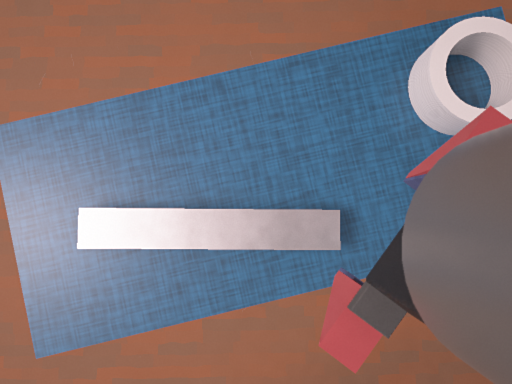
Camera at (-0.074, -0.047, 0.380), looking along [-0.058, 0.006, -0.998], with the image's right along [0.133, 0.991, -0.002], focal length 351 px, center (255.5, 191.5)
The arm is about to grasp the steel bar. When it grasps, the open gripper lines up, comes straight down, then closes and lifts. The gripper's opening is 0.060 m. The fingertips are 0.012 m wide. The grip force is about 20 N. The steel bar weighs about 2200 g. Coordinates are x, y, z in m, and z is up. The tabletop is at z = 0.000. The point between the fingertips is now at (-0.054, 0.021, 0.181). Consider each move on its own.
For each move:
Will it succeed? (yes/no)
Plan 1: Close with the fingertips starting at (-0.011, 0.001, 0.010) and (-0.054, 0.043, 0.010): no
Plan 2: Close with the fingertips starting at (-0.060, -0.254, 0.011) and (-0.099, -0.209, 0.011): no
